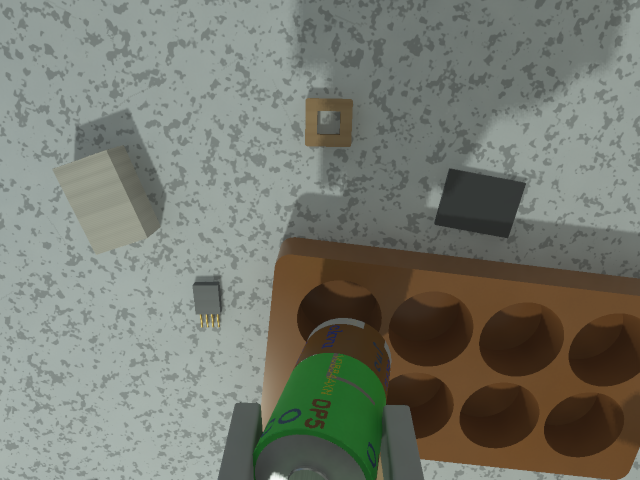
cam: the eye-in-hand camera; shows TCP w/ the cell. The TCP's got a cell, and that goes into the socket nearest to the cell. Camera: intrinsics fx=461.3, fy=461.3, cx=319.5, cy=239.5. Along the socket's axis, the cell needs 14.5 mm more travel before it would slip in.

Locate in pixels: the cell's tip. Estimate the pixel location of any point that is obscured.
(347, 356)
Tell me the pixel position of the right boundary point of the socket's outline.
(381, 316)
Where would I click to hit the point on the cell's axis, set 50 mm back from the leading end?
(319, 452)
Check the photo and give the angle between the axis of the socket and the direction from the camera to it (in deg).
28°
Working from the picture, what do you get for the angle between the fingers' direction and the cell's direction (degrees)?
15°
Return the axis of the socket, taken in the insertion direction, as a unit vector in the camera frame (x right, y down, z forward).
[0.01, -0.31, 0.95]
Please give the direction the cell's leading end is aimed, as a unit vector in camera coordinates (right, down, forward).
[0.21, -0.29, 0.93]
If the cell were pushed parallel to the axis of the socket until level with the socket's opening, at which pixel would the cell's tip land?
(346, 337)
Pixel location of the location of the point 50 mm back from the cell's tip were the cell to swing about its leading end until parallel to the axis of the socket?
(355, 456)
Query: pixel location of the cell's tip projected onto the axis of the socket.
(340, 337)
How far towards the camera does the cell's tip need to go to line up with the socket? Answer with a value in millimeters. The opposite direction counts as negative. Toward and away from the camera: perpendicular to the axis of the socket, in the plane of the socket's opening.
8
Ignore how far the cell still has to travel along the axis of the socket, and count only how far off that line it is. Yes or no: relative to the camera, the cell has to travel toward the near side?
Yes
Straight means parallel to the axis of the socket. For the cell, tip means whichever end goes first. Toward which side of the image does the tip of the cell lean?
Right
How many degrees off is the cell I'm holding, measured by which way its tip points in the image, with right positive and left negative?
12°
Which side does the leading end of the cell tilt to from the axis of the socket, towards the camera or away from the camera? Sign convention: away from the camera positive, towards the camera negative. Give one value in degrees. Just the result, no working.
2
